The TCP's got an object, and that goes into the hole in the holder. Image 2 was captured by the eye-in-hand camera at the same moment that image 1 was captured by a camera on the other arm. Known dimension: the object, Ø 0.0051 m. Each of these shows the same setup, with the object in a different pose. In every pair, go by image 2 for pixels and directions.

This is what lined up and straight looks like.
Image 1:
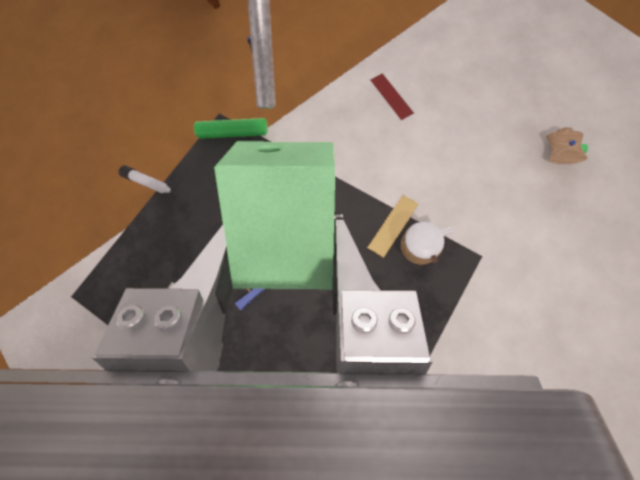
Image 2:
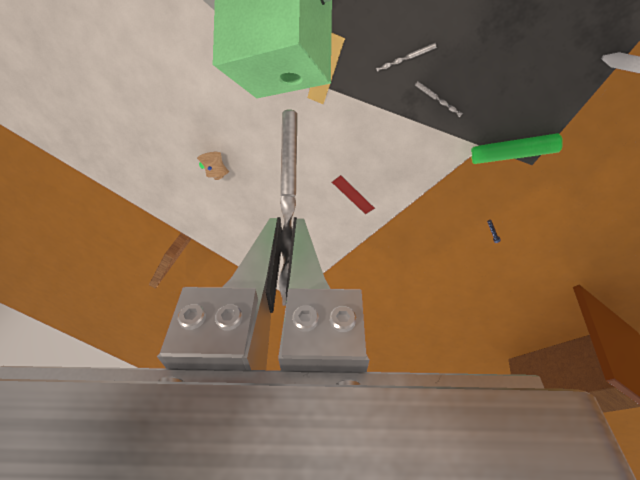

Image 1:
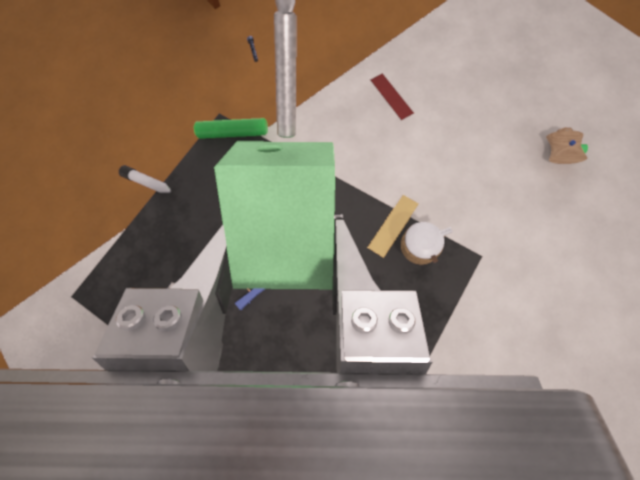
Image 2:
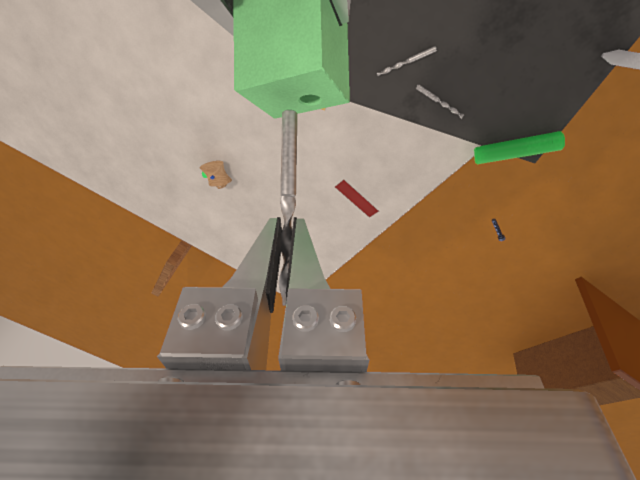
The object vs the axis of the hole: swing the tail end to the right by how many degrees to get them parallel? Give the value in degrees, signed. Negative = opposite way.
+2.2
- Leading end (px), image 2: x=289, y=112
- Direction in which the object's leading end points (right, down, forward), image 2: [0.01, -1.00, 0.07]
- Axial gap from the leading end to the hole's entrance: 4.5 mm

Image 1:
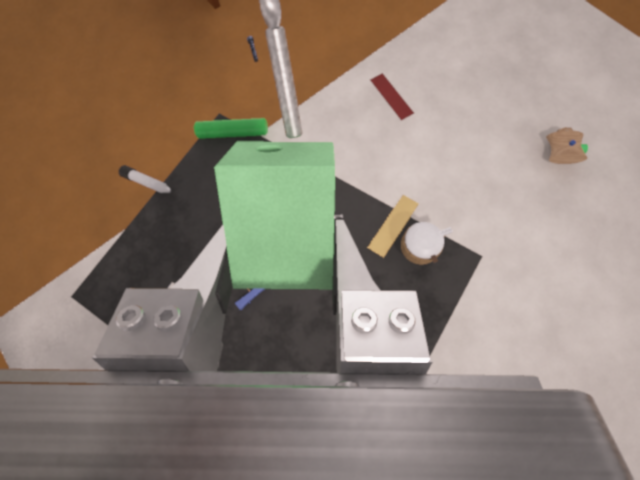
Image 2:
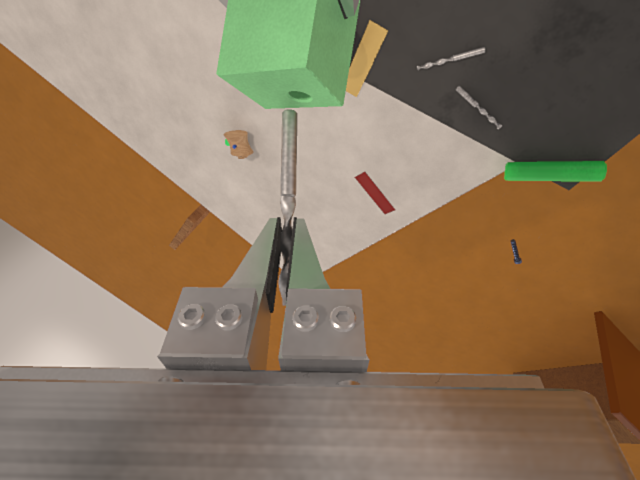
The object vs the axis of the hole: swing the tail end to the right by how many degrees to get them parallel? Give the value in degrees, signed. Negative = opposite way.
-7.8
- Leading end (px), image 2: x=289, y=112
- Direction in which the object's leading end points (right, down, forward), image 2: [0.01, -1.00, 0.07]
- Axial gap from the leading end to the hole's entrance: 2.0 mm

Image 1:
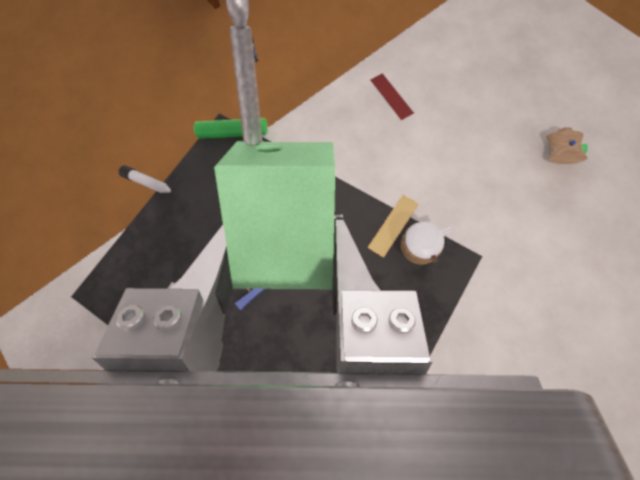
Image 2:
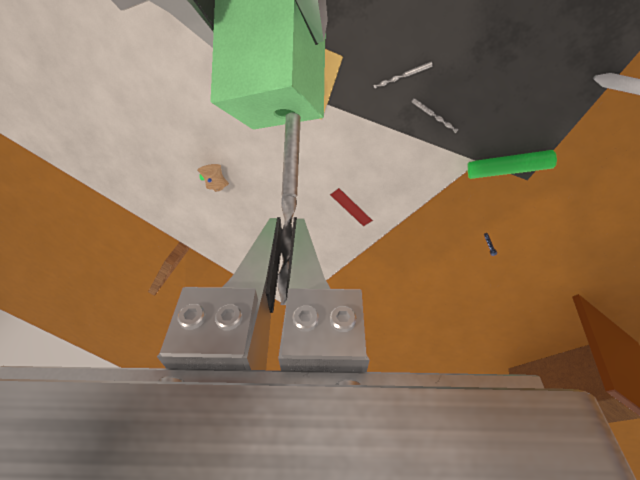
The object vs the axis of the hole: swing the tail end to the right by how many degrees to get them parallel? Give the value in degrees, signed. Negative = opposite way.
+1.2
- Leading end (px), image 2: x=293, y=115
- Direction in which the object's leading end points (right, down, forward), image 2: [0.03, -0.99, 0.14]
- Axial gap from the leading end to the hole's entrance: 1.8 mm
